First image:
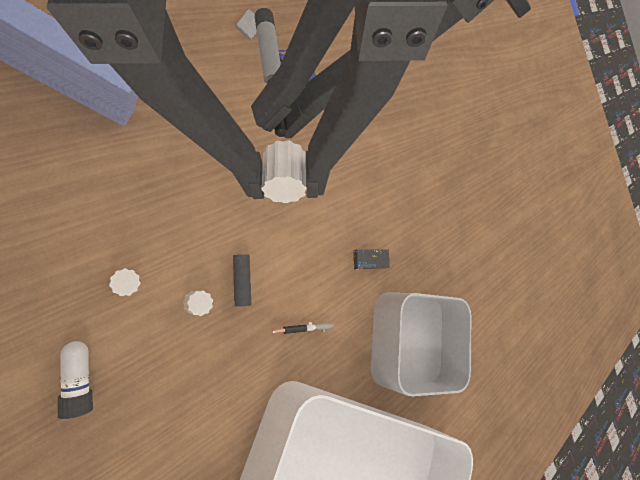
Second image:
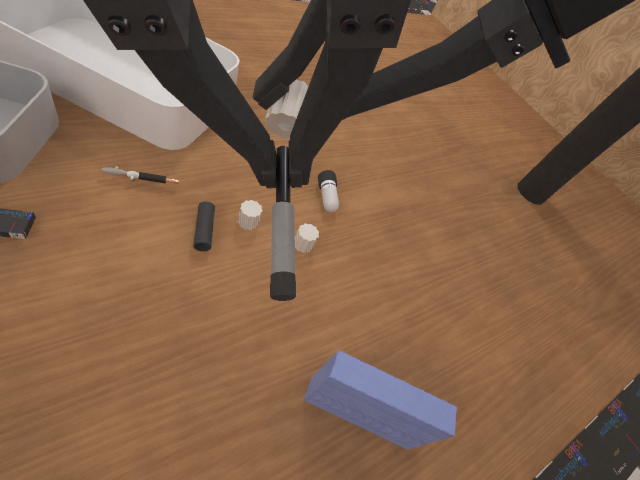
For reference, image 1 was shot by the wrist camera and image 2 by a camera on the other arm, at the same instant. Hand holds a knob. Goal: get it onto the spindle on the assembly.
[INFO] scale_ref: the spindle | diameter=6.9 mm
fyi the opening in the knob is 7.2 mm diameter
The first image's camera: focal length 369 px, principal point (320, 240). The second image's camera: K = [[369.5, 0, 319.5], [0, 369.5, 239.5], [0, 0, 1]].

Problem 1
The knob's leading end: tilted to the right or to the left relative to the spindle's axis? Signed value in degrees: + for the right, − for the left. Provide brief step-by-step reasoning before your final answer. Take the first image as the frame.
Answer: Leading end at (284, 155)
20 mm back along its center line: (284, 186)
If it were straight, that would be at (289, 191)
The difference has a component of 4.8 px to the left
At about 2.02 px/mm, that's 4.8 / 2.02 = 2.4 mm
Its back end leans asin(2.4 / 20) = 7° that way, so its leading end points to the right
So: 7
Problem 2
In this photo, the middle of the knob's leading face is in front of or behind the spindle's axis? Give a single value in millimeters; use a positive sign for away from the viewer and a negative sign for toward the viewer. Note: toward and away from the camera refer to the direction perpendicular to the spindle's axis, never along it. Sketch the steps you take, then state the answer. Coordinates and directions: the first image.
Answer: The first image: leading end at (284, 155), spindle at (281, 134)
The second image: leading end at (285, 126), spindle at (283, 148)
Let g be the gap along the axis, d the offset away from the first image's camera, and s the offset to the right in the first image
s ≈ 0.0 mm
In the first image it looks 10.3 mm out along the axis: 0.86 g + 0.51 d = 10.3
In the second image it looks 10.9 mm out along the axis: 0.79 g - 0.47 d + 0.41 s = 10.9
Solving: g = 12.9 mm, d = -1.5 mm
So: -1.5
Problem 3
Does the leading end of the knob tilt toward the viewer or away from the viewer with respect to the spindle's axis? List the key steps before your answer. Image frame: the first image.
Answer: Leading end at (284, 155)
20 mm back along its center line: (284, 186)
If it were straight, that would be at (289, 191)
The difference has a component of 3.8 px toward the viewer
At about 0.79 px/mm, that's 3.8 / 0.79 = 4.8 mm
Its back end leans asin(4.8 / 20) = 14° that way, so its leading end points away from the viewer
So: Away
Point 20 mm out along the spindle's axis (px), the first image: (286, 169)
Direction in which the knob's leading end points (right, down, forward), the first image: [-0.04, -0.88, 0.48]
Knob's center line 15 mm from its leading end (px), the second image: (292, 103)
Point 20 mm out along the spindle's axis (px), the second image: (283, 117)
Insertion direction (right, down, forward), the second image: [0.04, 0.91, -0.41]
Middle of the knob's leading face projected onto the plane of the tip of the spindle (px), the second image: (285, 146)
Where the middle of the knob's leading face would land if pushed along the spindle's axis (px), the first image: (281, 133)
